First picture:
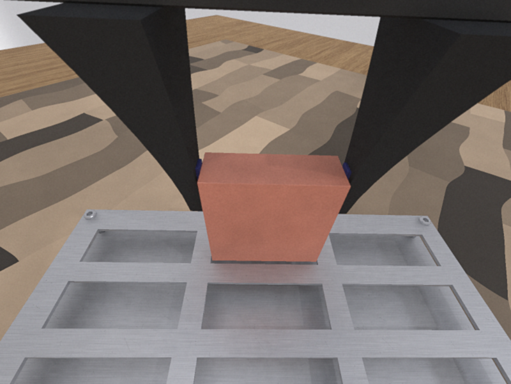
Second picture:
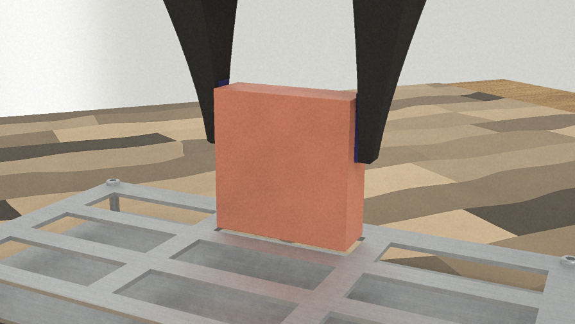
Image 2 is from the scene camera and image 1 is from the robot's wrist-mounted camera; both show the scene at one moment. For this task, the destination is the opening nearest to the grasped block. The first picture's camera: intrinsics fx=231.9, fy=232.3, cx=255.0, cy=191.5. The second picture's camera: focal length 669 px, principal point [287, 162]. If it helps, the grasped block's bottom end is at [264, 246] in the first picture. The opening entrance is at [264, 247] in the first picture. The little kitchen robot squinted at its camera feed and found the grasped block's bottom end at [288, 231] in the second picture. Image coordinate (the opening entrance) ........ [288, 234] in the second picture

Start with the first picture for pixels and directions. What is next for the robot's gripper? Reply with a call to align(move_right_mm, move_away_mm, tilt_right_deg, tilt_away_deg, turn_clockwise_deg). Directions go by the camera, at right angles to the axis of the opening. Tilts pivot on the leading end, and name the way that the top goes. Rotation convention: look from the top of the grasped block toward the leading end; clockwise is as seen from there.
align(0.0, 0.0, 0, 0, 0)
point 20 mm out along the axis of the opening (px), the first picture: [266, 226]
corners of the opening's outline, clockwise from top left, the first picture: [214, 231], [311, 232], [318, 264], [210, 263]
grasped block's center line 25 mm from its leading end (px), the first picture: [267, 219]
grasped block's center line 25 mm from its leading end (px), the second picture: [289, 173]
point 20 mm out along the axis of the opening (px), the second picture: [288, 187]
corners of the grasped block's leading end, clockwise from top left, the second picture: [216, 227], [239, 213], [362, 235], [345, 252]
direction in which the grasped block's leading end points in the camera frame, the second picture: [-0.01, 0.96, 0.27]
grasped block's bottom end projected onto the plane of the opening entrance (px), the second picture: [288, 234]
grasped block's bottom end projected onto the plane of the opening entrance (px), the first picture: [264, 247]
